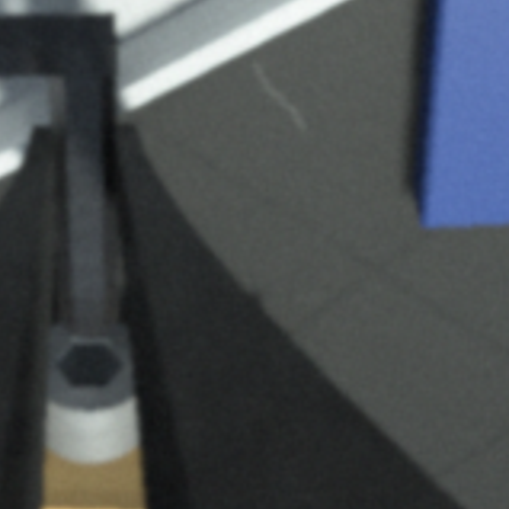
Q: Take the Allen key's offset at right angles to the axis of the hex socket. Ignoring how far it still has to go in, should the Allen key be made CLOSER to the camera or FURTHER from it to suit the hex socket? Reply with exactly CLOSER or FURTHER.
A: CLOSER
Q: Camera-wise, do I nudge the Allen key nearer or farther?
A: nearer
